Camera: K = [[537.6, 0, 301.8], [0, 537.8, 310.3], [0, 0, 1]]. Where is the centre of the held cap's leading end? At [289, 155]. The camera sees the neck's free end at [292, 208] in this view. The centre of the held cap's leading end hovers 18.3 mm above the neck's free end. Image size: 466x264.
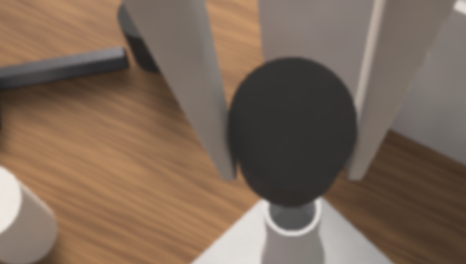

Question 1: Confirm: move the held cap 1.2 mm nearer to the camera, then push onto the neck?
No. Tilt the held cap's back end 16° further from the camera, pivoting on its lower end. Then make that move, and guide it straight on.
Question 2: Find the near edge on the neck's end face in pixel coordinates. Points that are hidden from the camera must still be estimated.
[292, 236]
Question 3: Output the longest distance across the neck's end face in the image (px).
59
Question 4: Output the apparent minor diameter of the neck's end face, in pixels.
55
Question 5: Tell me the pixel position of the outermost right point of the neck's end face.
[321, 208]
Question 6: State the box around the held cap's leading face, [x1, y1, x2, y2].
[238, 102, 341, 207]
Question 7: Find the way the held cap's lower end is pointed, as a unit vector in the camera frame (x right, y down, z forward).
[-0.05, -0.07, 1.00]
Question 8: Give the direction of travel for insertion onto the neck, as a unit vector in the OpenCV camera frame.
[-0.02, 0.21, 0.98]
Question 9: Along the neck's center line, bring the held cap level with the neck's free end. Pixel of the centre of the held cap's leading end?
[290, 202]
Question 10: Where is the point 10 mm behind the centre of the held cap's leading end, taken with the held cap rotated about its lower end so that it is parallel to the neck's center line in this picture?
[289, 119]
